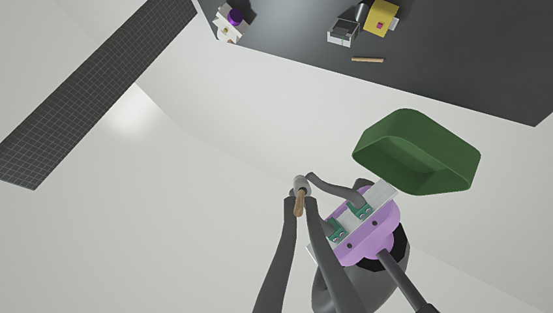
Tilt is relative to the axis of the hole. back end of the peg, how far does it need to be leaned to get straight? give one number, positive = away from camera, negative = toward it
+6°
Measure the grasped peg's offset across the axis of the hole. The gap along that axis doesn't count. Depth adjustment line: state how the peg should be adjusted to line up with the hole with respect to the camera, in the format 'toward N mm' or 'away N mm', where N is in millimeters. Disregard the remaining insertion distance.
away 1.3 mm
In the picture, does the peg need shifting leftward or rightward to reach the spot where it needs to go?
It needs shifting rightward.
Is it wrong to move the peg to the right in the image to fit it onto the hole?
No
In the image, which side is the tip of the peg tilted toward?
Right
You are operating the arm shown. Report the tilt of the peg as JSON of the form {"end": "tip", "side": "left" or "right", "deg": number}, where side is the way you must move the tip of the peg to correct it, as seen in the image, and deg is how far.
{"end": "tip", "side": "left", "deg": 5}
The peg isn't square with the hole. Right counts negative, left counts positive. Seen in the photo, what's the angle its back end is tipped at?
5°
